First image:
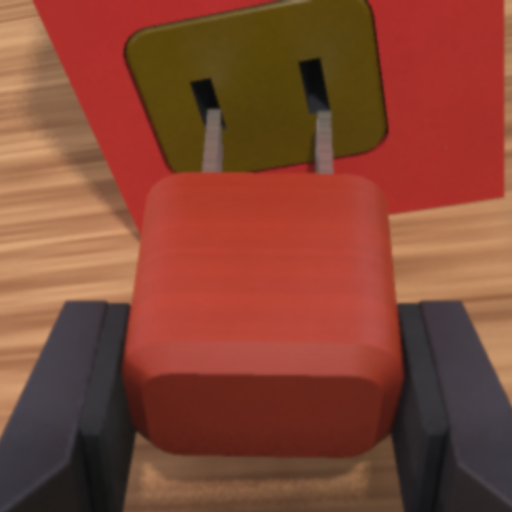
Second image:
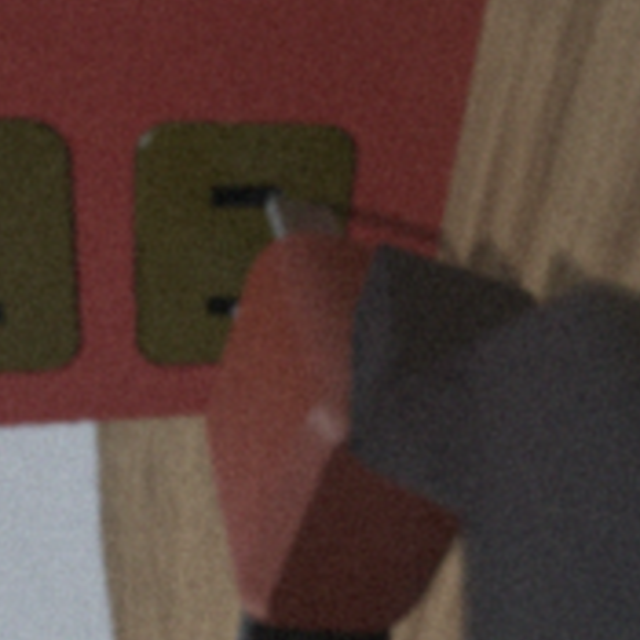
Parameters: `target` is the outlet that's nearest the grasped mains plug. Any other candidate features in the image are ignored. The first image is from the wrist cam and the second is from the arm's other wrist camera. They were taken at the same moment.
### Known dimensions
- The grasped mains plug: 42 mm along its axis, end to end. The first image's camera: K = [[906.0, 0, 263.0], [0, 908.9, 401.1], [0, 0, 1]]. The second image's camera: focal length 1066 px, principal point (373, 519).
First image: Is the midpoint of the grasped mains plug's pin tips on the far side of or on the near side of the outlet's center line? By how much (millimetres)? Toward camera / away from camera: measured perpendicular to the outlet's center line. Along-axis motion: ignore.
Far side, 3.3 mm

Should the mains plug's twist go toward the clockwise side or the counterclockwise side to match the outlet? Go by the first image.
counterclockwise

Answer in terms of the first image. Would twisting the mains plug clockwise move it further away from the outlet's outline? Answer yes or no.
Yes

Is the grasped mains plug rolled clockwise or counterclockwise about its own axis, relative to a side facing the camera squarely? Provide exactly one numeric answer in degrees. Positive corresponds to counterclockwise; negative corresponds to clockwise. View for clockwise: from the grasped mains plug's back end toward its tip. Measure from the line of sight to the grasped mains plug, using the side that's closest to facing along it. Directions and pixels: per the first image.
1

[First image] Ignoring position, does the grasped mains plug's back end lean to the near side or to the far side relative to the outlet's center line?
Near side

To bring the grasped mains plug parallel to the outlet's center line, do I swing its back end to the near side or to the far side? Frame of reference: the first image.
Far side

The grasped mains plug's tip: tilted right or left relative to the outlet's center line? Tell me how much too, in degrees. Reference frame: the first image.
Right, 1°

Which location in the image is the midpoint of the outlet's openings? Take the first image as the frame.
(261, 96)

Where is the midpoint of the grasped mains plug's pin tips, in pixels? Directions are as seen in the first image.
(269, 131)

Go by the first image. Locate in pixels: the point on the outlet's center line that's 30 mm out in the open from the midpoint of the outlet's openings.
(258, 291)

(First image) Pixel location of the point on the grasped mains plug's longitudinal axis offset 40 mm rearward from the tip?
(262, 403)

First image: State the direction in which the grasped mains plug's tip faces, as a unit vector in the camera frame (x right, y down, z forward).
[0.02, -0.80, 0.60]

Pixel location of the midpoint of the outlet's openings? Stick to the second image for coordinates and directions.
(243, 253)

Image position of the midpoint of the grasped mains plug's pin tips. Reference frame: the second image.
(279, 261)

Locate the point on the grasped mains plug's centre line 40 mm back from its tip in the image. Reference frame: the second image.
(368, 524)

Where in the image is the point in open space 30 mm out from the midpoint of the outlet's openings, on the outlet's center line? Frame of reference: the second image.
(310, 431)

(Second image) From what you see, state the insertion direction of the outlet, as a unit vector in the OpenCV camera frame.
[-0.27, -0.68, 0.68]

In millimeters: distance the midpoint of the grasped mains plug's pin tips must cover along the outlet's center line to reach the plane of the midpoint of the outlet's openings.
2.1 mm

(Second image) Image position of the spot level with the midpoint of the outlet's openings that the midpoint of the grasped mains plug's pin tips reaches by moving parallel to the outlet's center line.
(275, 251)

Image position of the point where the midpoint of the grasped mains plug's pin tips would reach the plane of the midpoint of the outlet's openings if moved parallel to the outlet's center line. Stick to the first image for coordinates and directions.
(269, 119)
